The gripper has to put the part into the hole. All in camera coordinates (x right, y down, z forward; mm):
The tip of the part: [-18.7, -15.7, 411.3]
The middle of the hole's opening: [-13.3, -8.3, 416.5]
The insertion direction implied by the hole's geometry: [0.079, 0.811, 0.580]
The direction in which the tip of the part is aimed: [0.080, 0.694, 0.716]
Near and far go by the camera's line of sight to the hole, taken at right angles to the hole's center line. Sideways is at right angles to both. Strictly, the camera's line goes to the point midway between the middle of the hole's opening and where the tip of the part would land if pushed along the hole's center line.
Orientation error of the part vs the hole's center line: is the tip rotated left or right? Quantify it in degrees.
1 degree right
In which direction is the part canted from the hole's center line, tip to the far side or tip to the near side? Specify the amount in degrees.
10 degrees to the far side
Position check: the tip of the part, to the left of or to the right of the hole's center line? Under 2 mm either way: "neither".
left
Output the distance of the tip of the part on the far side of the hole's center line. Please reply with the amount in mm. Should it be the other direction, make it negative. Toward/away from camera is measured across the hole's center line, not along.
0.5
